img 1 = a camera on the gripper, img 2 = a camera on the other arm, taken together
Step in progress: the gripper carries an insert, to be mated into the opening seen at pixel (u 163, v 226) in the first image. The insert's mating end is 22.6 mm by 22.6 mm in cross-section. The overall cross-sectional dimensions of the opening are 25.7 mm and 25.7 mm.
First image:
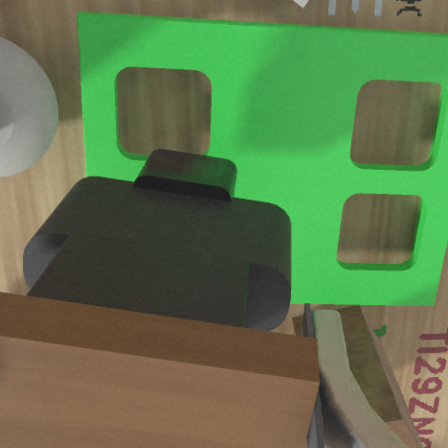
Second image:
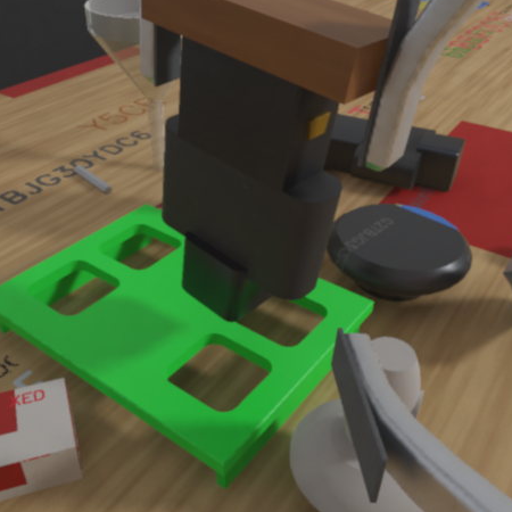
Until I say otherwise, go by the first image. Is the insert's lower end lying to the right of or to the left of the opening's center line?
Right
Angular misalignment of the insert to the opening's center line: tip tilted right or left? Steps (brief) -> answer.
Tip at (190, 193)
50 mm back along its center line: (154, 292)
If it were straight, that would be at (183, 292)
The difference has a component of 28.8 px left
At about 5.24 px/mm, that's 28.8 / 5.24 = 5.5 mm
Its rear end leans asin(5.5 / 50) = 6° that way, so its tip points right
=> Right
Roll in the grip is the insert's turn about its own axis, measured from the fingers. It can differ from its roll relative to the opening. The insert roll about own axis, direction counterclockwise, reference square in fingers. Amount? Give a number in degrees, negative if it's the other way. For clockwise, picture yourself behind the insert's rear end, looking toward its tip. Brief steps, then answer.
Across its tip, its midline runs from (149, 187) to (231, 199)
Square in the fingers, that would run from (149, 190) to (231, 196)
So it's rolled about 5° clockwise
=> -5
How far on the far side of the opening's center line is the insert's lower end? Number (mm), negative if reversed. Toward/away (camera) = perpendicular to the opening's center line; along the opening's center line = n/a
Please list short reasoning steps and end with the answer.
The first image: tip at (190, 193), opening at (163, 226)
The second image: tip at (229, 290), opening at (280, 313)
Let g be the gap along the axis, d the offset away from the first image's camera, and s the offset to the right in the first image
s ≈ 6.2 mm
In the first image it looks -9.6 mm out along the axis: 0.43 g + 0.9 d - 0.03 s = -9.6
In the second image it looks 5.7 mm out along the axis: 0.77 g + 0.52 d + 0.38 s = 5.7
Solving: g = 16.8 mm, d = -18.5 mm
=> -18.5
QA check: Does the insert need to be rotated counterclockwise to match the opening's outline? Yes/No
Yes
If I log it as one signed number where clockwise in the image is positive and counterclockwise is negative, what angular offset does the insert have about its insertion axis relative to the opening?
5°
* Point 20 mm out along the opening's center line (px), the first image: (159, 258)
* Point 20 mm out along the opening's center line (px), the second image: (284, 264)
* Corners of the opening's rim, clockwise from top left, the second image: (226, 317), (269, 280), (333, 309), (291, 351)
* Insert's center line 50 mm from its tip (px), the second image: (250, 141)
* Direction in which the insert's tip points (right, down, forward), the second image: [-0.09, 0.76, 0.64]
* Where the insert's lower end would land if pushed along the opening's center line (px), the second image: (228, 331)
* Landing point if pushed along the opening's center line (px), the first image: (192, 170)
